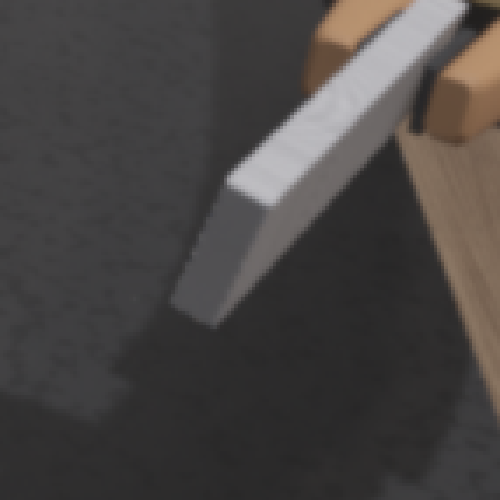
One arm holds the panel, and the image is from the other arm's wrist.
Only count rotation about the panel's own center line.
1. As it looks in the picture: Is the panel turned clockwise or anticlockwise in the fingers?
Clockwise
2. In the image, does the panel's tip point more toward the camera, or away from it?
Toward
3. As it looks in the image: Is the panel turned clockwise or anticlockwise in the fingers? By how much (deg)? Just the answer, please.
Clockwise, 11°
